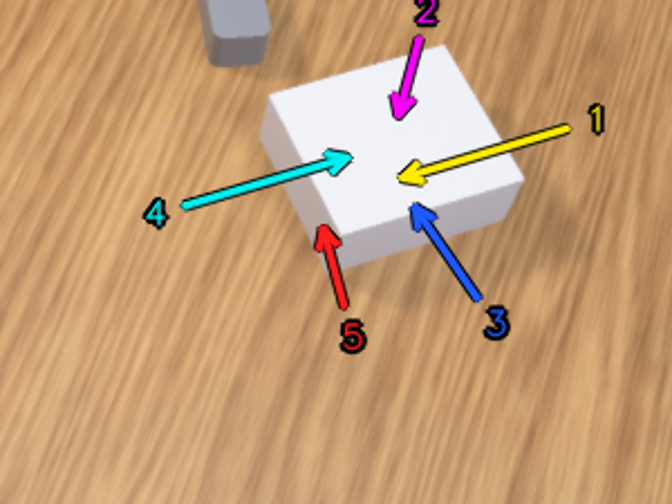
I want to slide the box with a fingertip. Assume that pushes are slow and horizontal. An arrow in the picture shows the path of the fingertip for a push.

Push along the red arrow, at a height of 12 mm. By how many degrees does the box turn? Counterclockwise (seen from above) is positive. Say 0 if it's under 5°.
-12
